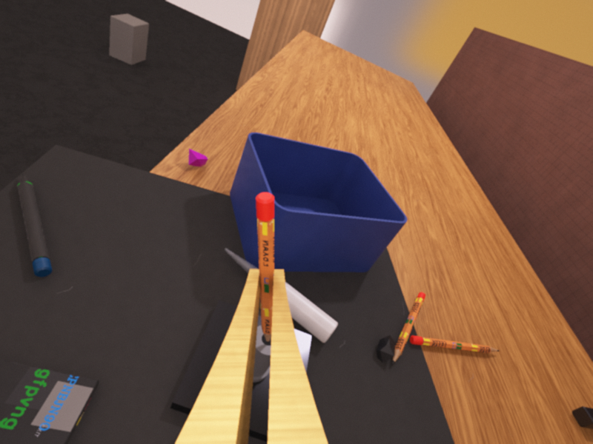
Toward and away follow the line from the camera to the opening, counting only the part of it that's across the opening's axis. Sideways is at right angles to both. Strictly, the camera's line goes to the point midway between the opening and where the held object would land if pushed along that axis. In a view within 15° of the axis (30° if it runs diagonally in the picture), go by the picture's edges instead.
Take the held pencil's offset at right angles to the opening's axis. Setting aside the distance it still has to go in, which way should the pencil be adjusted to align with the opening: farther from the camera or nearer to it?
Farther
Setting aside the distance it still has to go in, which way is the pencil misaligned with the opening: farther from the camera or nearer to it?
Nearer
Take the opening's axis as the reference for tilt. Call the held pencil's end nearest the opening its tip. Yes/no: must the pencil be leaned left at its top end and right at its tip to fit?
no
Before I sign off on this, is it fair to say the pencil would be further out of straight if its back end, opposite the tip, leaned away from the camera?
No
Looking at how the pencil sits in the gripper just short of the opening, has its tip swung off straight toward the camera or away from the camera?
Its tip has swung 9° away from the camera.
